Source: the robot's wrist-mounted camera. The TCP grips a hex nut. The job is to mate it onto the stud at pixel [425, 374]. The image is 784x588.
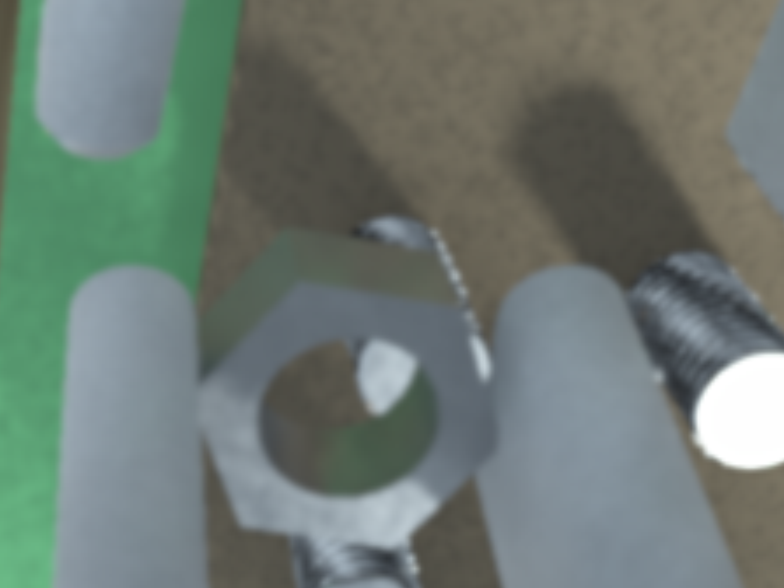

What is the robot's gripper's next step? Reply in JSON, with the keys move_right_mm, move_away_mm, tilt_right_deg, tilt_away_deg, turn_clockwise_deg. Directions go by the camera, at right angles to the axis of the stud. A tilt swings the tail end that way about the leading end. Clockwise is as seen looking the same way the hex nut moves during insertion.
{"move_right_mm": 6.7, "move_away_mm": 13.1, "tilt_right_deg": 0, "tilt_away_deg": 0, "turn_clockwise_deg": 0}
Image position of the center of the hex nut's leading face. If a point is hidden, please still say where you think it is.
(331, 355)
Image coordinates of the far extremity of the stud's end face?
(441, 428)
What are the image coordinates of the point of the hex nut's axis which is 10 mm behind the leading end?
(347, 419)
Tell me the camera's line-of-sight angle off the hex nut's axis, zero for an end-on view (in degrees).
27
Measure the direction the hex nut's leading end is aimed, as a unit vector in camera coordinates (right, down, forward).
[0.00, -0.45, 0.89]
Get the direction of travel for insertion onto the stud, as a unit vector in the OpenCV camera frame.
[0.00, -0.45, 0.89]
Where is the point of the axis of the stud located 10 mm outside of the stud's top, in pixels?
(445, 429)
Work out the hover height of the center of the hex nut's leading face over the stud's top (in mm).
17
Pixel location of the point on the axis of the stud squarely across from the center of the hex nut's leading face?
(461, 472)
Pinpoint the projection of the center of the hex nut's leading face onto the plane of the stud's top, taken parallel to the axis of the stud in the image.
(309, 267)
